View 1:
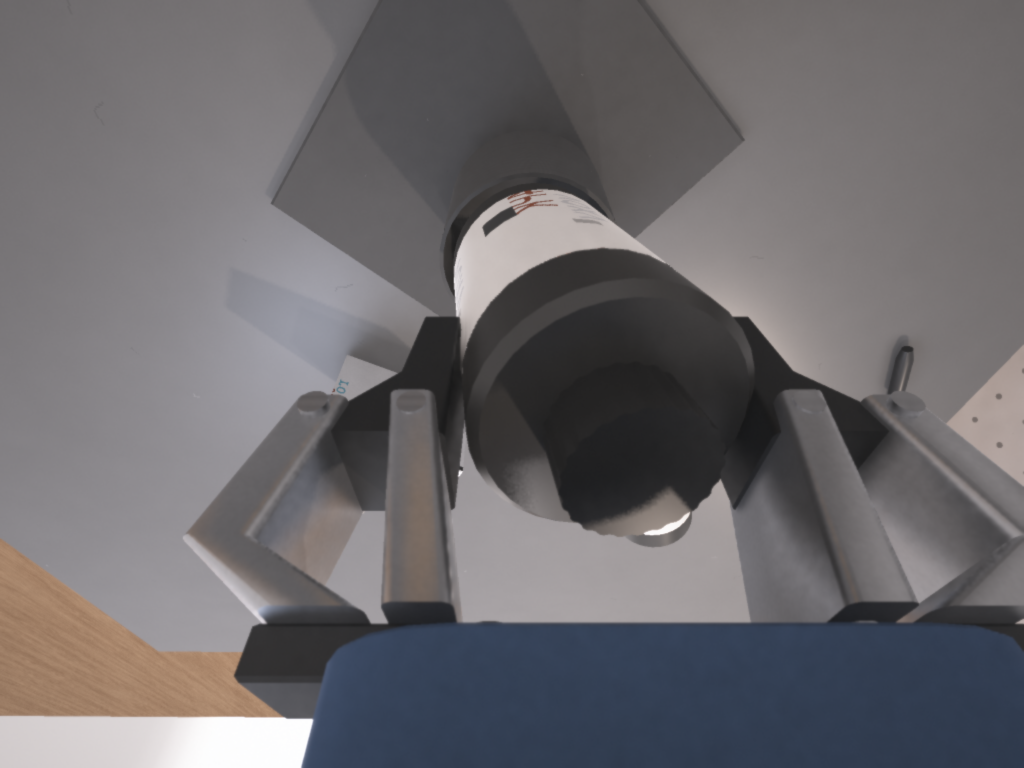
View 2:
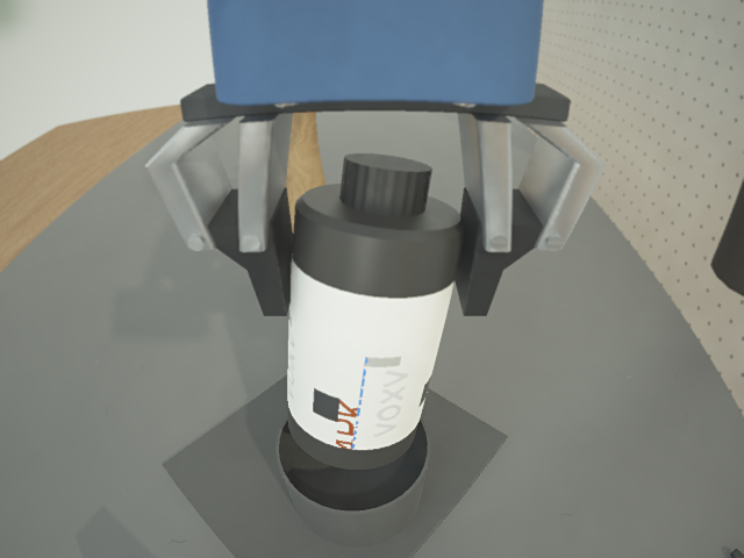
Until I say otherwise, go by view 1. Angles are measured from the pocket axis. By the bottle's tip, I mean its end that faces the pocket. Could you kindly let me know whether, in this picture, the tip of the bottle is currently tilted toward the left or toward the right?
The tip is tilted toward the left.
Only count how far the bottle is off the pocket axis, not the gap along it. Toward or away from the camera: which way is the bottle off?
Toward the camera
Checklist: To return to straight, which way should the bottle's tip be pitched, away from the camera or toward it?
The tip should be pitched 11° toward the camera.
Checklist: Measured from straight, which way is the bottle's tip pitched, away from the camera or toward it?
The tip is pitched 11° away from the camera.
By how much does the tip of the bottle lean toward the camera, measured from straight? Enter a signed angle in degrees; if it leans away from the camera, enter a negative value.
-11°
